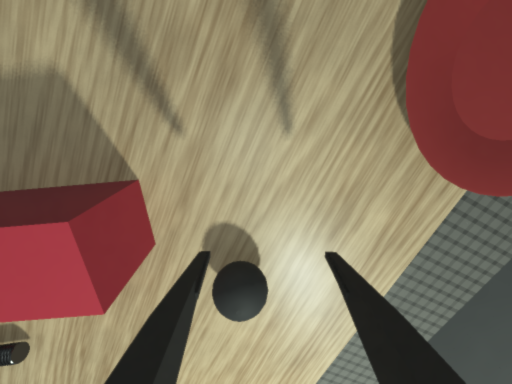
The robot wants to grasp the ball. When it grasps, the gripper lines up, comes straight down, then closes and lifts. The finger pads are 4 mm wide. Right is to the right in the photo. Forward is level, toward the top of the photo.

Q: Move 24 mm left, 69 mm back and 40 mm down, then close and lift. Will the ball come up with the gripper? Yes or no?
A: Yes

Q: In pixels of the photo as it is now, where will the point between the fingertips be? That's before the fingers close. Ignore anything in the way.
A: [235, 295]
